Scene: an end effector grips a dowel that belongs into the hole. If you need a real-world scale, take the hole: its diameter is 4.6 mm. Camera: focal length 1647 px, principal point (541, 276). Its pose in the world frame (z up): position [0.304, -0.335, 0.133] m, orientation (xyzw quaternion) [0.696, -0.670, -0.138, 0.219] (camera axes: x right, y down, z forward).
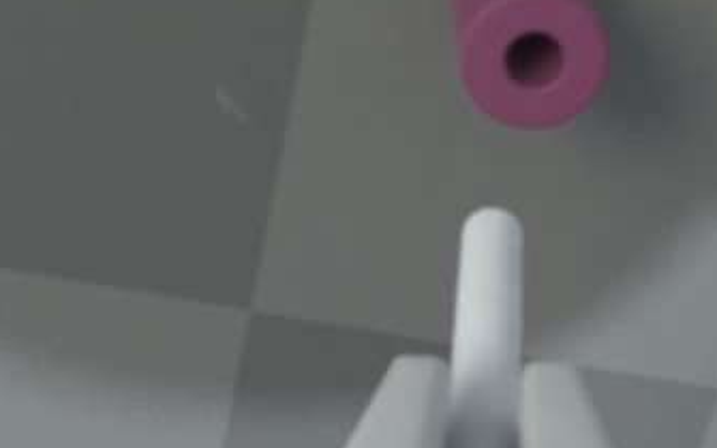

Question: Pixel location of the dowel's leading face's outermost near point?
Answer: (488, 212)
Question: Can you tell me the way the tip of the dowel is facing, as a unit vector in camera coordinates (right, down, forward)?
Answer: [-0.01, -0.47, 0.88]
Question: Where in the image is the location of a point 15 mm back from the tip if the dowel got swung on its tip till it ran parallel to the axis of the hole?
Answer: (509, 339)
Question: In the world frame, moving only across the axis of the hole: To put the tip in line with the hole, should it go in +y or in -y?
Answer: -y
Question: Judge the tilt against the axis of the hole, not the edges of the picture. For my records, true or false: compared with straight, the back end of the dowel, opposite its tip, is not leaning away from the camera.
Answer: True
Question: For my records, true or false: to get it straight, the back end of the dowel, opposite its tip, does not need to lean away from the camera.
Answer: False
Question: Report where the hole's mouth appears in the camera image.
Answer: (535, 62)
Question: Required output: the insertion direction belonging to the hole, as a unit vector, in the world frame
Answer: [0.00, 0.00, -1.00]
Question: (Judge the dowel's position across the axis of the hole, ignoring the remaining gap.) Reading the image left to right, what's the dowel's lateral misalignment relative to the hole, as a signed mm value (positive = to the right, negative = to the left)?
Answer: -5.6 mm
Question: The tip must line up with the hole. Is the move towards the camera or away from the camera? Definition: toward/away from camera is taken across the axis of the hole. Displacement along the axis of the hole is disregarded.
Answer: towards
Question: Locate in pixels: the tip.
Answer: (492, 231)
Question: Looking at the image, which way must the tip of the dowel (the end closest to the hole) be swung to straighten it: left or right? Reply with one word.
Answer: left
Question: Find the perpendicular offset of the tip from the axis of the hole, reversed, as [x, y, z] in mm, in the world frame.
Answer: [9.4, -3.5, 0.0]
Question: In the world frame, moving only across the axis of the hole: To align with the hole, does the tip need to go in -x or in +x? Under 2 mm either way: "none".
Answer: +x
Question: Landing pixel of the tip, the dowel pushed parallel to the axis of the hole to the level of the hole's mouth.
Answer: (483, 173)
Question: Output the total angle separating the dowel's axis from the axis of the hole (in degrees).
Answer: 6
